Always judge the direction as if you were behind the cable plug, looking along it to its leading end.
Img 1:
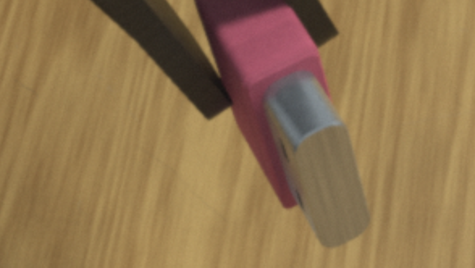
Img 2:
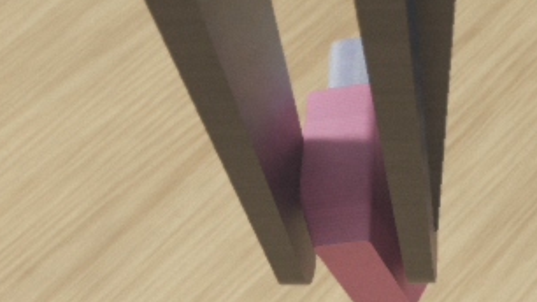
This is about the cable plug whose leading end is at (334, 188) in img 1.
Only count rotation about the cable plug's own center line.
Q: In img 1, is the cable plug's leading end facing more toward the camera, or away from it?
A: toward

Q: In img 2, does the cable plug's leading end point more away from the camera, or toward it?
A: away

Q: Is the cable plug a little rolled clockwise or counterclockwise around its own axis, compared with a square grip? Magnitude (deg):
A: 12 deg counterclockwise
